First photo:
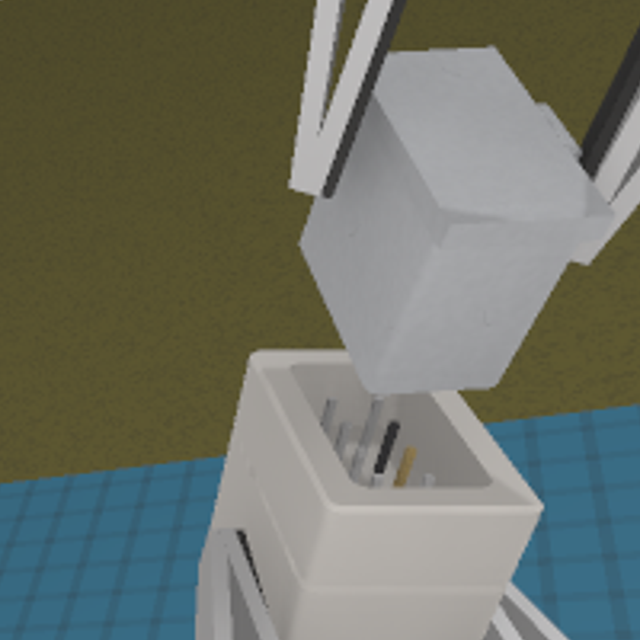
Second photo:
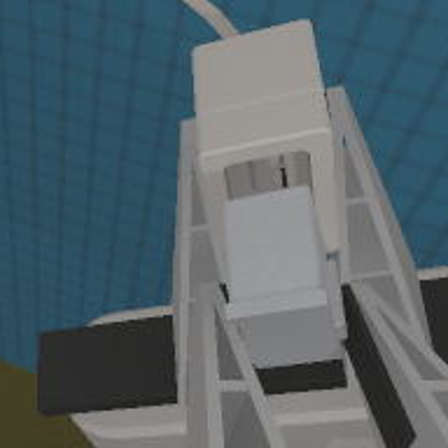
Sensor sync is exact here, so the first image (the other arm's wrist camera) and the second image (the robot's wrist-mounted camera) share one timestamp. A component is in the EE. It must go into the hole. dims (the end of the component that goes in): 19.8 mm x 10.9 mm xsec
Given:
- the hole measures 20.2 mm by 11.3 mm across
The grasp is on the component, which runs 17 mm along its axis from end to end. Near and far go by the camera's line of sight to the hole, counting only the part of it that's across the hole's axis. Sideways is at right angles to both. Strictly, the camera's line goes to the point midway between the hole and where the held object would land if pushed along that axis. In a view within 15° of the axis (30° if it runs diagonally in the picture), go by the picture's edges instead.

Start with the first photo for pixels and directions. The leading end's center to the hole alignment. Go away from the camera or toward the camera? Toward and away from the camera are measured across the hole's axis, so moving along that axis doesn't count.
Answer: Toward
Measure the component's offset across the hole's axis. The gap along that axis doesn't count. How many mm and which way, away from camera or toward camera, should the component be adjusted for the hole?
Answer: 4.3 mm toward the camera.
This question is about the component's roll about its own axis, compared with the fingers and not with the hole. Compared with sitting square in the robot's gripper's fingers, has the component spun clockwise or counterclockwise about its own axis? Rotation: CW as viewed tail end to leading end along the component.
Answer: Counterclockwise
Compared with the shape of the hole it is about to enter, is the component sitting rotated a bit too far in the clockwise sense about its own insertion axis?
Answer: No
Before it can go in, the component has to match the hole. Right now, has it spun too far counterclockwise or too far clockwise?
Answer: counterclockwise
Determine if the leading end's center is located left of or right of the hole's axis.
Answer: Left
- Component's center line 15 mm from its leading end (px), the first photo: [464, 149]
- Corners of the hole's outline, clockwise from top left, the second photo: [221, 166], [309, 148], [318, 243], [240, 256]
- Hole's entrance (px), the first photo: [383, 420]
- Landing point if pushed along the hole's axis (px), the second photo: [269, 184]
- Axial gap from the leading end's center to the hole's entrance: 0.0077 m
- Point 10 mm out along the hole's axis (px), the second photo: [279, 260]
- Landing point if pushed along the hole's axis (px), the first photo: [366, 392]
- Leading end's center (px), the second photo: [274, 225]
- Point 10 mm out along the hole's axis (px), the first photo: [419, 311]
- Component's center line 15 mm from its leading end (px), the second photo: [286, 328]
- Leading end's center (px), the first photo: [392, 311]
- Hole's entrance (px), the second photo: [272, 206]
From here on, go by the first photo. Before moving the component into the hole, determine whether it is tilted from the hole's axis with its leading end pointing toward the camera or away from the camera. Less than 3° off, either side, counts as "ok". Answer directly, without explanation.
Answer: Away
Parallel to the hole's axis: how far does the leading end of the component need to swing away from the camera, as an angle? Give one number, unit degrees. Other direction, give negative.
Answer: -13
